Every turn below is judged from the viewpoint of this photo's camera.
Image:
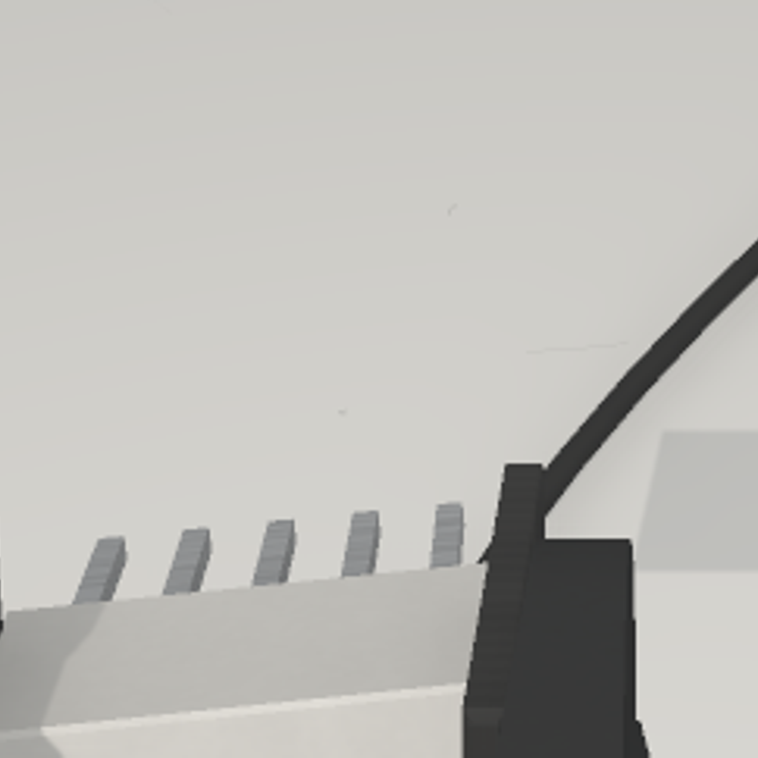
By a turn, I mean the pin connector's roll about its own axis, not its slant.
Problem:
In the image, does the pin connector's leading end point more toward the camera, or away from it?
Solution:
Away

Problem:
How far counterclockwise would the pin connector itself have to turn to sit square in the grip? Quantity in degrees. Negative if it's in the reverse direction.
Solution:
-4.5
